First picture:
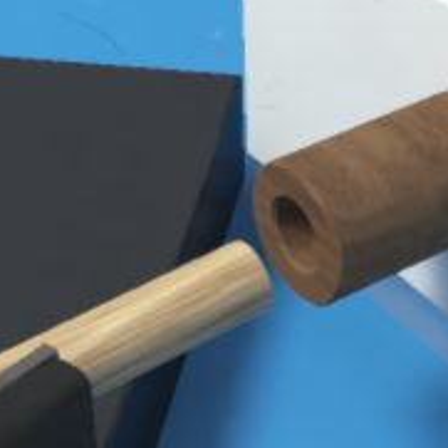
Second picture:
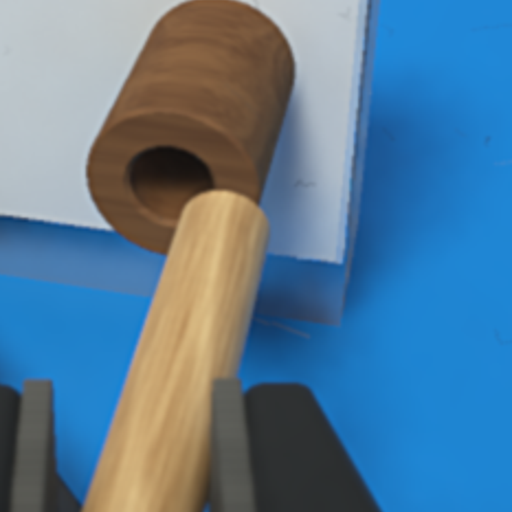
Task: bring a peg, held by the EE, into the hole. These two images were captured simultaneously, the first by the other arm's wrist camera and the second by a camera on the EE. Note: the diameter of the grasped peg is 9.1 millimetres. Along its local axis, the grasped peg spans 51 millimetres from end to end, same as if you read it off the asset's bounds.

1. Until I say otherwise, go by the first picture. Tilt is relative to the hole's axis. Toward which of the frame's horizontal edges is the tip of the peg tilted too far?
Toward the top edge
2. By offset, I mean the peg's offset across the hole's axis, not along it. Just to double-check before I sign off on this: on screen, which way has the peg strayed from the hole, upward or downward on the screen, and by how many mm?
Downward, 2.4 mm
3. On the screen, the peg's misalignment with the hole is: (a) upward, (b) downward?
(b) downward
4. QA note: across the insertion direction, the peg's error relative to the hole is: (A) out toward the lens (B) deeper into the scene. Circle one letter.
A
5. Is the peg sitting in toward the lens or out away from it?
in
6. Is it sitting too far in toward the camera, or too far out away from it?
Too far in toward the camera
